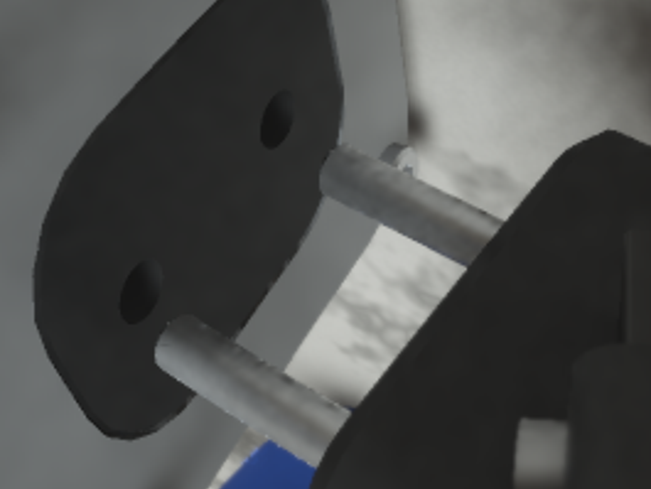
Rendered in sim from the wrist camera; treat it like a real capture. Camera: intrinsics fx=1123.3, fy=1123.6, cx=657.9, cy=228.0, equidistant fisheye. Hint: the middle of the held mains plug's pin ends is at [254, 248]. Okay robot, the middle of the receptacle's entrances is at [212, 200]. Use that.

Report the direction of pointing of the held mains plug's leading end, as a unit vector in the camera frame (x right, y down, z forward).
[-0.88, -0.41, 0.23]
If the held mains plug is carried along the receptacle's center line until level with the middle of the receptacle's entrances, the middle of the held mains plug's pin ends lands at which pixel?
[197, 225]
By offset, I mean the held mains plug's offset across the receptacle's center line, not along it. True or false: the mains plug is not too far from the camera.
True
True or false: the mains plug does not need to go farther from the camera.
False
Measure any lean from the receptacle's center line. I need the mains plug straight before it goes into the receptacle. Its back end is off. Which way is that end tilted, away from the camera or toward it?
Toward the camera.
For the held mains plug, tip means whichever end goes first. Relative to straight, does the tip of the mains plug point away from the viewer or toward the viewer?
away
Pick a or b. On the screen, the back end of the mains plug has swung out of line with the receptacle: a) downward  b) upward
a
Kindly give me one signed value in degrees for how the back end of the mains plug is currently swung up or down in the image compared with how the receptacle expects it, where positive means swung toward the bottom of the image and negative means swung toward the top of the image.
+7°
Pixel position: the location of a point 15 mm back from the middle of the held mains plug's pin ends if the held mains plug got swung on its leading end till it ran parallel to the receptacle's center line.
[430, 317]
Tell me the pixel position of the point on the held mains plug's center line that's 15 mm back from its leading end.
[417, 339]
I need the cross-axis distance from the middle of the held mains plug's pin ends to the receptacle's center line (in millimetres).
2.3
